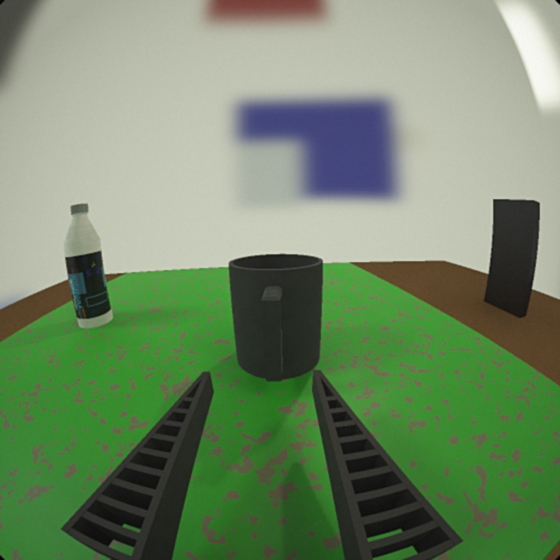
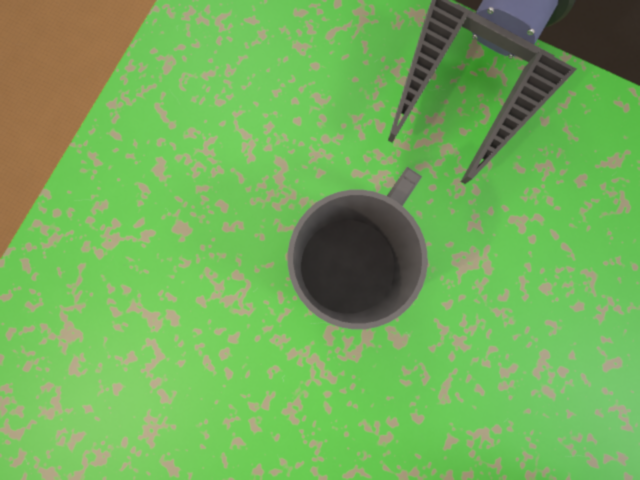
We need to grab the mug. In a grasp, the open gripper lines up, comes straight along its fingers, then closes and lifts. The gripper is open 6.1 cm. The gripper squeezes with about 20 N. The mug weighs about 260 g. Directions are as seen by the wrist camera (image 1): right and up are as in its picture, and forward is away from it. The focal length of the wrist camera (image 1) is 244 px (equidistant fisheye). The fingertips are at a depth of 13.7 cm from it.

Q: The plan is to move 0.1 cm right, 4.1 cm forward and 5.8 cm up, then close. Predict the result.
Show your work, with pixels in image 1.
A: Open fingertips: [225, 285] and [308, 283]
Their height above the table: 8.8 cm
Way in: clear.
The fingers overlap it by 2.5 cm from their tips.
Width at the pads: 1.3 cm
Once gripped, the pads press on it head-on.
Weight: about 260 g
Center of mass: [276, 320]
The pads can hold that.
Answer: It's held firmly, and lifts cleanly.
